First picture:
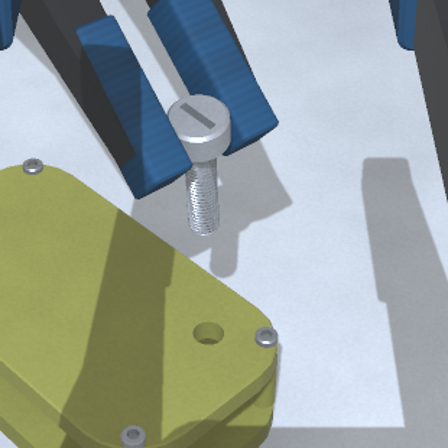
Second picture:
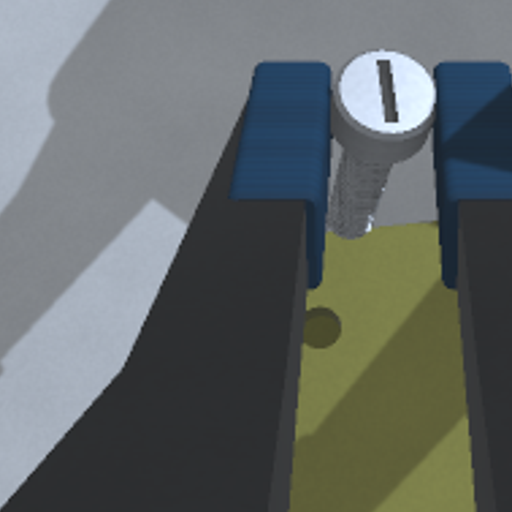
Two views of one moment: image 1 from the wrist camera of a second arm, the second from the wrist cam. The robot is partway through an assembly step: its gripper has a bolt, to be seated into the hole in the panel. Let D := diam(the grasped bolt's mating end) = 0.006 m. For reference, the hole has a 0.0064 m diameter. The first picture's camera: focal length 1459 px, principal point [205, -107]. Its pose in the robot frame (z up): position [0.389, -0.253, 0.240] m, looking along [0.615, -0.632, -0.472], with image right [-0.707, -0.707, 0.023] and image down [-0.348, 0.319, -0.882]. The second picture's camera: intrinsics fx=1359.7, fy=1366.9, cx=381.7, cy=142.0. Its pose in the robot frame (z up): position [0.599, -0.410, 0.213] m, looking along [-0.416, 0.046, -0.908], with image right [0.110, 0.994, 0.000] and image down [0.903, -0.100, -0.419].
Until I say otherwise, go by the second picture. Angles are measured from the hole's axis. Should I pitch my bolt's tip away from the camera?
Yes.
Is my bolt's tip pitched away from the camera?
No.
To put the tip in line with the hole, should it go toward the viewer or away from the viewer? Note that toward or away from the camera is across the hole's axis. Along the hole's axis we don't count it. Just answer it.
Toward
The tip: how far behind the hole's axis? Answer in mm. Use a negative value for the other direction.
+3.0
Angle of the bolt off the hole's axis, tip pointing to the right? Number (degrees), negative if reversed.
-10
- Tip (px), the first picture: [204, 224]
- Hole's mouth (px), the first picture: [208, 333]
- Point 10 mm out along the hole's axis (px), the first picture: [209, 296]
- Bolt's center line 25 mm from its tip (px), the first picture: [198, 133]
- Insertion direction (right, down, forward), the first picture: [-0.02, 0.88, 0.47]
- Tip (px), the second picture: [349, 218]
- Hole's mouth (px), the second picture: [319, 327]
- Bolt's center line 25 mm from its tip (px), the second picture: [380, 113]
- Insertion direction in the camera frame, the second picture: [0.00, 0.42, 0.91]
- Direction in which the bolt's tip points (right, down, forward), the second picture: [-0.16, 0.50, 0.85]
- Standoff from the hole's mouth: 33.8 mm
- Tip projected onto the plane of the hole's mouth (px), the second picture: [354, 304]
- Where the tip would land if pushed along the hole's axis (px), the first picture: [200, 355]
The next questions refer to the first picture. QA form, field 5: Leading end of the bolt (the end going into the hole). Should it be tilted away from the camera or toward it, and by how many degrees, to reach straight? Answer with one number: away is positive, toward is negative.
-10°
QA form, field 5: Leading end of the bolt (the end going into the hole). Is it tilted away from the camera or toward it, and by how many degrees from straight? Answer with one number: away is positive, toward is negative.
10°
